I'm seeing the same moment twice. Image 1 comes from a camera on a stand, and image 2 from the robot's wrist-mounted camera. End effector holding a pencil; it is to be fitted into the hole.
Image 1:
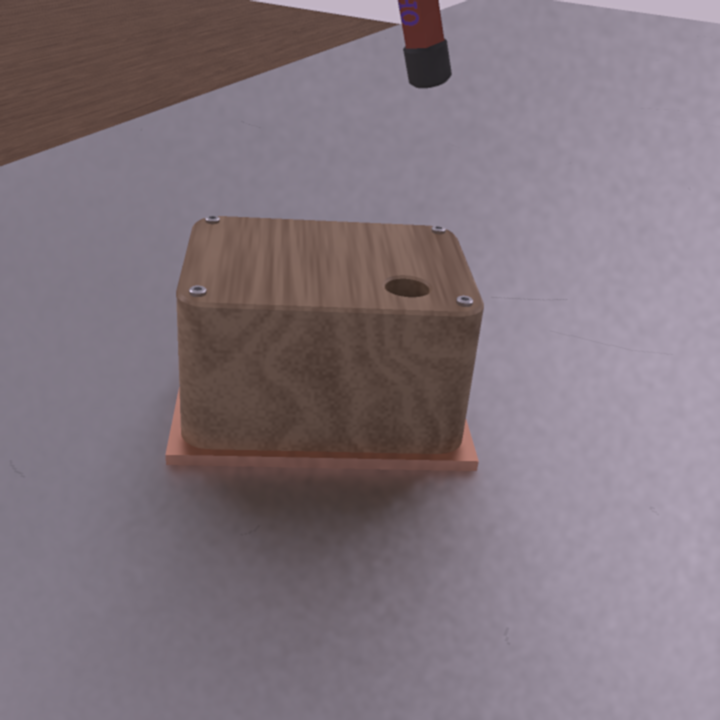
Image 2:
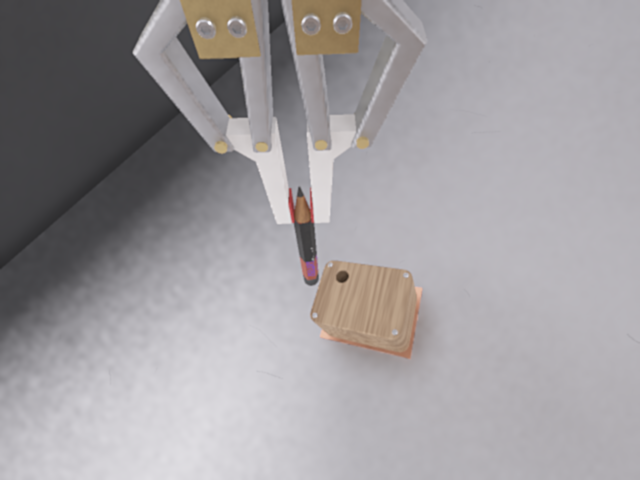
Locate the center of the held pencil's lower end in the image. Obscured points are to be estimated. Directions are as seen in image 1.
(430, 81)

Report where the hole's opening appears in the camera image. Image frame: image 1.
(407, 286)

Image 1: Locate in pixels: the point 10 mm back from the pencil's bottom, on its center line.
(424, 41)

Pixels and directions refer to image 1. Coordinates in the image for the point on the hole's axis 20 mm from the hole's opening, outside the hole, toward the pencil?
(415, 211)

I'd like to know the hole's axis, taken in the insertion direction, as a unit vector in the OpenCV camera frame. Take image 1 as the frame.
[-0.07, 0.86, 0.51]

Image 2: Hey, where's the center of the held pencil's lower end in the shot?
(311, 279)

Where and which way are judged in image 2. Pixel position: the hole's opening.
(342, 276)

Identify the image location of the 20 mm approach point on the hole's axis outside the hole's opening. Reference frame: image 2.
(335, 266)

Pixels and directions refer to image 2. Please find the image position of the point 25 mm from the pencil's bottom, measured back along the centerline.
(309, 263)

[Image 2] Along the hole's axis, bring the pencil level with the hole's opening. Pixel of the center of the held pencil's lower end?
(330, 301)

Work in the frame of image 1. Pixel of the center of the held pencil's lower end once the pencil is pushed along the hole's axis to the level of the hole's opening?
(411, 249)

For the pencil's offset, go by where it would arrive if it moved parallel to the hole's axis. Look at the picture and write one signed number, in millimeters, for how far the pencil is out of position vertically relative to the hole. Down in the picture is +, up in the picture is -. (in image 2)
+21.3 mm

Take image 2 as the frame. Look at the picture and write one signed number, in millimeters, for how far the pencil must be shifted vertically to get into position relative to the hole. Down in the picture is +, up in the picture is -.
-21.3 mm

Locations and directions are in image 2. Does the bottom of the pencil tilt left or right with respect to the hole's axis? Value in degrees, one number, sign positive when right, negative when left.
-16.8

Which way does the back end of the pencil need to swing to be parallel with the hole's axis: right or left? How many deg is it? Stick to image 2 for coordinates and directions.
16.8° left

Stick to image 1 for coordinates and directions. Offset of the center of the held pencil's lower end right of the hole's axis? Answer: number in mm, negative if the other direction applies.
0.1

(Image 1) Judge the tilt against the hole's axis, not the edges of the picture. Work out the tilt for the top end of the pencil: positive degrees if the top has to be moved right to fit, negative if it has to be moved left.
+15.3°

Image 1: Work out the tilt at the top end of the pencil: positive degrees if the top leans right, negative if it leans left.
-15.3°
